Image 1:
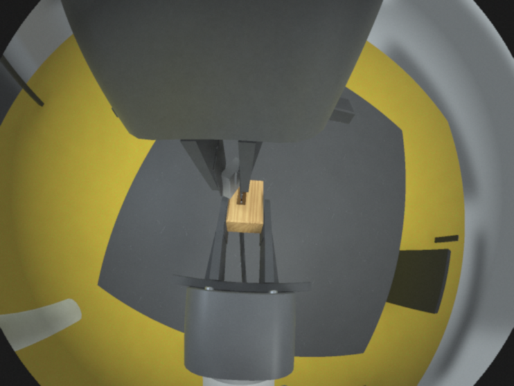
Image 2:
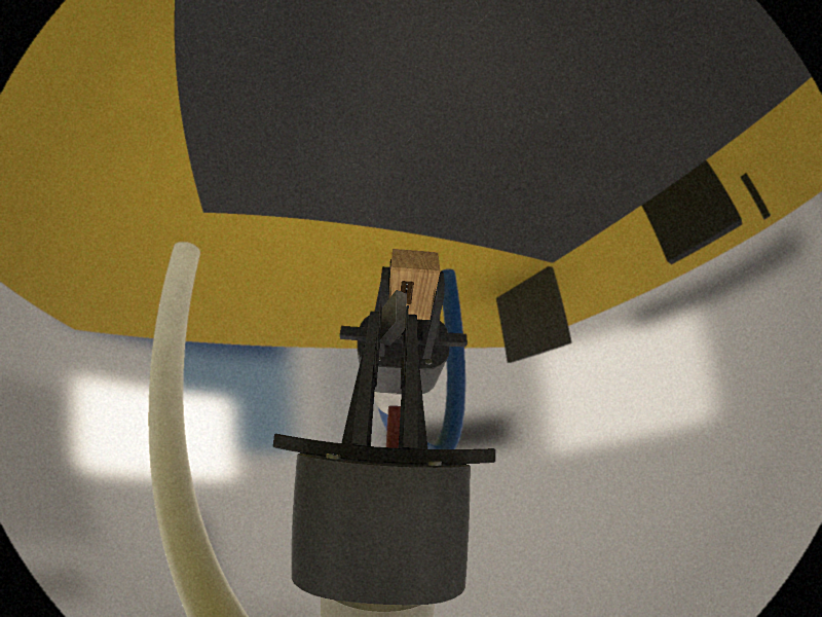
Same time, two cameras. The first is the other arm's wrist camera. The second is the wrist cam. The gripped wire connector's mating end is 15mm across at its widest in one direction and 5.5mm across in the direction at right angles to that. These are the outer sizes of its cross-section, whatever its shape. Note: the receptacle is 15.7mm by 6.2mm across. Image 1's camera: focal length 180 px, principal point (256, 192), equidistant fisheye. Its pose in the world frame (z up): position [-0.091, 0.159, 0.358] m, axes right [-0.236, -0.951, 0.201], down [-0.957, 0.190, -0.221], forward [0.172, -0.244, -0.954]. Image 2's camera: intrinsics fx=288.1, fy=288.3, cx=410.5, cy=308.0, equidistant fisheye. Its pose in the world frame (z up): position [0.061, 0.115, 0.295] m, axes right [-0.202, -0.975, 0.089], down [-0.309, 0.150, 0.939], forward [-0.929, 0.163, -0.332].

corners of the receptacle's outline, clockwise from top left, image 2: (401, 280), (414, 281), (411, 304), (399, 303)
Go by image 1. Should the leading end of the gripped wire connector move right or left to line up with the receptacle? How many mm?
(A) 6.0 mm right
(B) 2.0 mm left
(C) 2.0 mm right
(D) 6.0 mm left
A
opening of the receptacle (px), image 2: (406, 292)
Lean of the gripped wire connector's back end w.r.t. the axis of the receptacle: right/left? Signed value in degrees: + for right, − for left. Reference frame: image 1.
1
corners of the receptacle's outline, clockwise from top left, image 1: (238, 185), (246, 186), (245, 205), (236, 204)
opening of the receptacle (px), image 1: (241, 195)
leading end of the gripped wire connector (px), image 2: (393, 301)
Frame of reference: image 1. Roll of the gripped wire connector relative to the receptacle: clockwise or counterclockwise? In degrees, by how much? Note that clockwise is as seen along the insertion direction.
25° clockwise
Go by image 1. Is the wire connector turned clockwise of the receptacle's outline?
Yes.
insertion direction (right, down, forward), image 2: [0.00, -0.73, 0.69]
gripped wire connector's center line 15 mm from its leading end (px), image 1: (232, 173)
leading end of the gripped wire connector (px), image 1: (232, 189)
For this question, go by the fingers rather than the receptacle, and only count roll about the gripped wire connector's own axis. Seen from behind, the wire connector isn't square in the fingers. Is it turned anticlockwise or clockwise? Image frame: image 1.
clockwise
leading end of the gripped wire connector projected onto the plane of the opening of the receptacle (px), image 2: (394, 292)
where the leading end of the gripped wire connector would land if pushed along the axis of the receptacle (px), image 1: (232, 194)
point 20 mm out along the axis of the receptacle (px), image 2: (405, 323)
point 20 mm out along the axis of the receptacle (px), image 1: (242, 175)
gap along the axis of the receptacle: 6.1 mm
